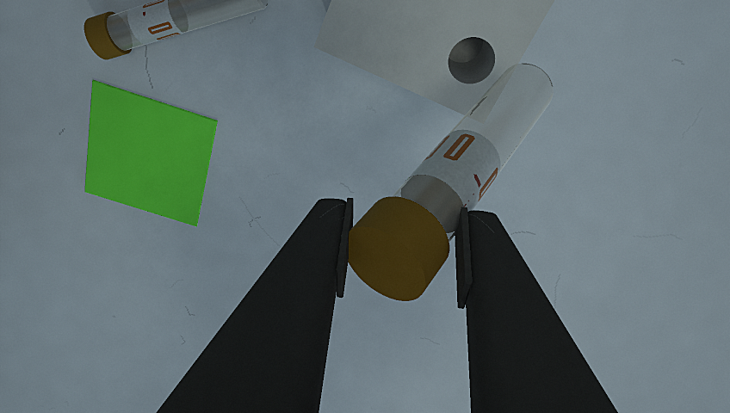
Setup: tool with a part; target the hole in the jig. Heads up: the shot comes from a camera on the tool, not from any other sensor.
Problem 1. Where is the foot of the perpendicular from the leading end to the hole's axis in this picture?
(487, 95)

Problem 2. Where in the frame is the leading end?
(527, 87)

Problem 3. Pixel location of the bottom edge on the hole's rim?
(469, 83)

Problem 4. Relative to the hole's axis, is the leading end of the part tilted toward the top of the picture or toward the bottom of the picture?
up

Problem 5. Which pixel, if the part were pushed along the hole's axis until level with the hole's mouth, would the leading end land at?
(502, 54)

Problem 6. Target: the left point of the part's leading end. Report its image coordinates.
(503, 81)

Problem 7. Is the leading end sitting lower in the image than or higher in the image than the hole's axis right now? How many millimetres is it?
higher, 2.4 mm

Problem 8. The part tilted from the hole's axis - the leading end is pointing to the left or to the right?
right

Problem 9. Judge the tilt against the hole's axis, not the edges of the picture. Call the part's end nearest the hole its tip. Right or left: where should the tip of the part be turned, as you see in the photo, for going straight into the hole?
left

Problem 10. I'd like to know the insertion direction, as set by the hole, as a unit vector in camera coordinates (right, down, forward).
[0.08, -0.47, 0.88]

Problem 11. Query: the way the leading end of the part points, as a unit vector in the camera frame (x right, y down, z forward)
[0.55, -0.58, 0.61]

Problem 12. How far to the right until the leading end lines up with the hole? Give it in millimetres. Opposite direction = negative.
-10.1

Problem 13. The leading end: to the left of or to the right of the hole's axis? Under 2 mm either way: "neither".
right

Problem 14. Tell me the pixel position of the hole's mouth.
(471, 60)

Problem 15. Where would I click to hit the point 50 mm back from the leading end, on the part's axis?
(442, 192)

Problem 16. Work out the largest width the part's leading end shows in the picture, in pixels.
49 px

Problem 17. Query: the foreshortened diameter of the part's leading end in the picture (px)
44 px
